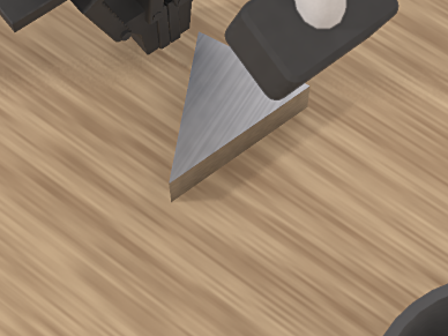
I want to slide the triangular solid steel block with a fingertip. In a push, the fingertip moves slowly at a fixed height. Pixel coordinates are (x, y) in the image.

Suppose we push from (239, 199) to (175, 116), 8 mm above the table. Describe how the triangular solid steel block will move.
It slides, and turns clockwise by about 55° (seen from above).
